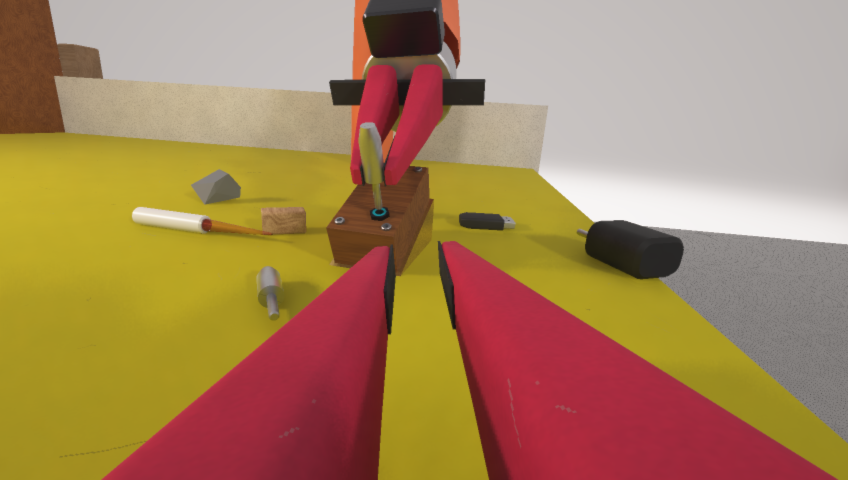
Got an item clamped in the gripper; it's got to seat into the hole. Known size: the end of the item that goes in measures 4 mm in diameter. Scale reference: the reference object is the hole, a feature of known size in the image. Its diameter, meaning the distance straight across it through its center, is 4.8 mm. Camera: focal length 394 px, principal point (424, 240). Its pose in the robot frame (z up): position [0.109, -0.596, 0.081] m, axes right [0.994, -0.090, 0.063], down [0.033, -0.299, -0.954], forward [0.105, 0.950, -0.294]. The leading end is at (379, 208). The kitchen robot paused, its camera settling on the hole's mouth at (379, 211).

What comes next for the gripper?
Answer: It's lined up and straight, so guide it straight in.
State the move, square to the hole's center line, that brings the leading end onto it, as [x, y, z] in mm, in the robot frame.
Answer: [0.0, -0.2, -0.1]
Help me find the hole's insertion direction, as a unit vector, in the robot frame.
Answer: [0.13, 0.37, -0.92]
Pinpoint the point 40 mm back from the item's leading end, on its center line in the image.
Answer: (369, 137)
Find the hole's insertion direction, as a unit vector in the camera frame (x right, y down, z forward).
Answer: [0.04, 0.77, 0.63]
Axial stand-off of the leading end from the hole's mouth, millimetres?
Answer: 2.2 mm
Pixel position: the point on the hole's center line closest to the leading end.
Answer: (378, 208)
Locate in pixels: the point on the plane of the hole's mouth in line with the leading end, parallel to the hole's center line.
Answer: (379, 211)
